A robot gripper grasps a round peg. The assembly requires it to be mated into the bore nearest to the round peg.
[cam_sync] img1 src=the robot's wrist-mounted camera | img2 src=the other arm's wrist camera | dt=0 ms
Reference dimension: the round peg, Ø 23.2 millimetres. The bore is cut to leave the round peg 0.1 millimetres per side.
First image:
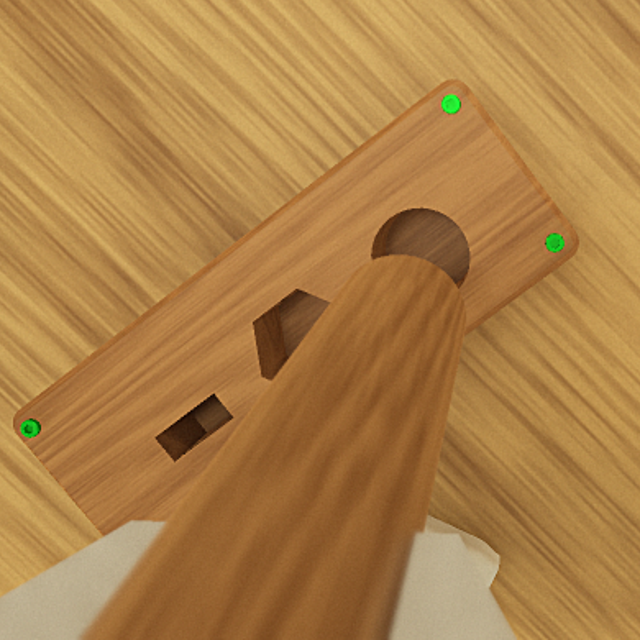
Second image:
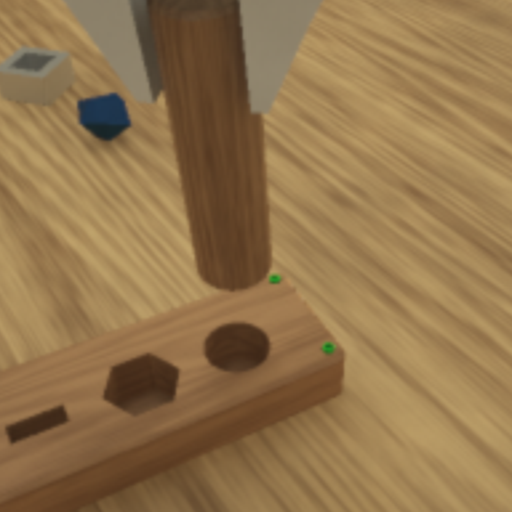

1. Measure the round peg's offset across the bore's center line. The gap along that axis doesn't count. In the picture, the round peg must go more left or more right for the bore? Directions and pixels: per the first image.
More left
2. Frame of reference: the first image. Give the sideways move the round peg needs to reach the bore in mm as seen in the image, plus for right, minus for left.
-2 mm
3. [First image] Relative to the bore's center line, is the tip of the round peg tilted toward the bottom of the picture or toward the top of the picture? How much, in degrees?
8° up
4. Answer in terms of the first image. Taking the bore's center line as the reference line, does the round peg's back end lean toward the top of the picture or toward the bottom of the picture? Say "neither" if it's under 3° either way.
down
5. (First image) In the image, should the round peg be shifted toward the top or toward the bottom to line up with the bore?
Toward the top
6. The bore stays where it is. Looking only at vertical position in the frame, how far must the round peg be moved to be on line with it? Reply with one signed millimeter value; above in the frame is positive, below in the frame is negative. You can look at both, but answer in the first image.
+5 mm
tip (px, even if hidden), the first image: (402, 314)
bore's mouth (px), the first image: (420, 257)
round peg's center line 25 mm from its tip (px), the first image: (376, 372)
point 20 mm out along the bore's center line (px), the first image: (408, 270)
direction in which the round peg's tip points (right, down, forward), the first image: [0.03, -0.26, 0.97]
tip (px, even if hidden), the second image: (234, 264)
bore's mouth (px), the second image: (237, 346)
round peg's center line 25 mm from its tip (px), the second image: (227, 206)
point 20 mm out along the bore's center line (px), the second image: (234, 306)
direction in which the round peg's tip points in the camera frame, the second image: [0.04, 0.65, 0.76]
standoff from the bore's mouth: 43 mm
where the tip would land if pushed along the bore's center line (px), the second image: (240, 357)
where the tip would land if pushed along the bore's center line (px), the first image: (429, 276)
